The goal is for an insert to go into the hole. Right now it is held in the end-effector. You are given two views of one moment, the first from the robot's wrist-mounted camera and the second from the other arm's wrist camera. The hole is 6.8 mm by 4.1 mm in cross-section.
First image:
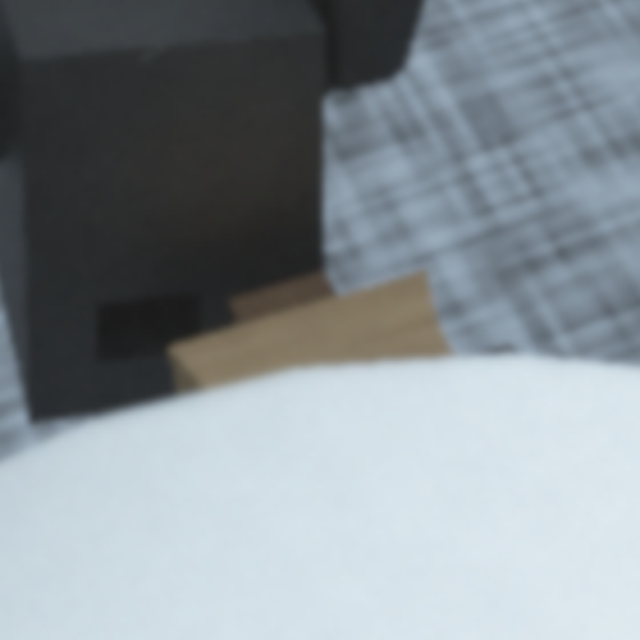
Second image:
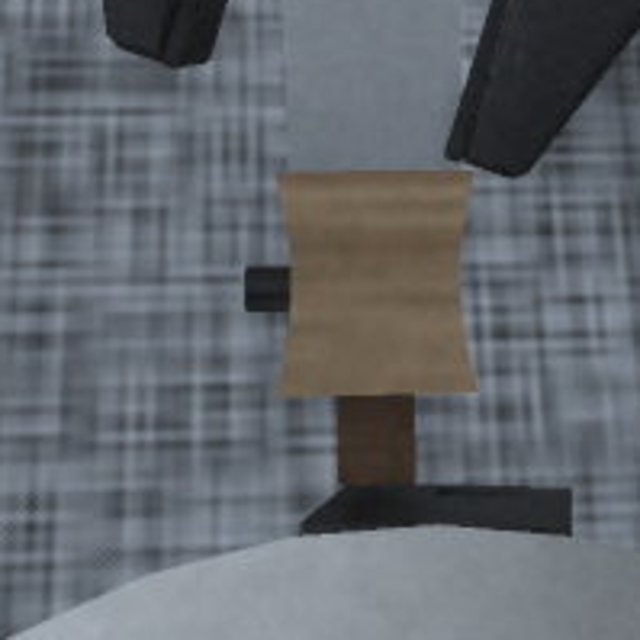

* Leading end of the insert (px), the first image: (281, 310)
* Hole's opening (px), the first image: (149, 327)
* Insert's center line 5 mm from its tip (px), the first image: (300, 345)
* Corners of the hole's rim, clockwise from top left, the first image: (95, 304), (201, 290), (202, 350), (97, 364)
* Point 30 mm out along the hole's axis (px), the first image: (239, 585)
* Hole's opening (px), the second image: (478, 493)
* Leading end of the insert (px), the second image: (376, 482)
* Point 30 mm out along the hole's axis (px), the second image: (482, 132)
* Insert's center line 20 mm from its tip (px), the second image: (373, 240)
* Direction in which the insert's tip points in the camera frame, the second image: [0.02, 0.99, -0.15]
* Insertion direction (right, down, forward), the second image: [-0.02, 0.99, -0.15]
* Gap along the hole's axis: 0.7 mm
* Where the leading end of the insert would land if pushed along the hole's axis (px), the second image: (376, 490)
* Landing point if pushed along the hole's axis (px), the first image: (279, 305)

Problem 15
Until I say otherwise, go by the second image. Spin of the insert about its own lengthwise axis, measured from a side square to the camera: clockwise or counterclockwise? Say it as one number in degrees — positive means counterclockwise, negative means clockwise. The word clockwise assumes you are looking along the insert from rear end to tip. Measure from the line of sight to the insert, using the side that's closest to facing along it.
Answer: +2

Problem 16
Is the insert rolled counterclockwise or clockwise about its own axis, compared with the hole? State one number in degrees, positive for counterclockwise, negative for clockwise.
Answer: +10

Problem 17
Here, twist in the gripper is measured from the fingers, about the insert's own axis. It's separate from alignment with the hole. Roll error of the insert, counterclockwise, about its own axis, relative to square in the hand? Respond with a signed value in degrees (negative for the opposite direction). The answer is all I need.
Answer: +10

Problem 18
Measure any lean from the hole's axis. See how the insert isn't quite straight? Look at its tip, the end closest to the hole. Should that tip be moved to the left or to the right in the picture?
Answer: Left

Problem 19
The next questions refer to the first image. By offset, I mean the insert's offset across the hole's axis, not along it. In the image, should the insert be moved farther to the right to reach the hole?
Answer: No
